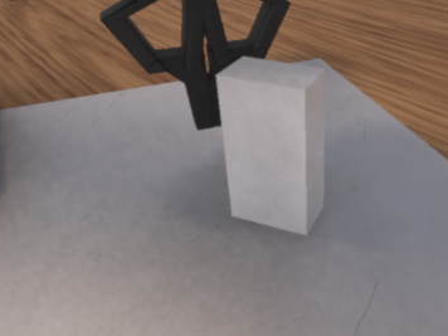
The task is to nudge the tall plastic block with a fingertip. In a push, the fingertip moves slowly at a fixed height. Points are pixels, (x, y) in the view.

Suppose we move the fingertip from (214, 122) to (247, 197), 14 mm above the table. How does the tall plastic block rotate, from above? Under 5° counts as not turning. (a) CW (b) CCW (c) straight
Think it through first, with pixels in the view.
In the view, it goes mostly down.
The center of mass is at (275, 147). Projected to the push's height, it's at (277, 182).
The push's line passes left of the center of mass.
Pushing down, left of the center of mass, turns it counterclockwise.
Answer: b
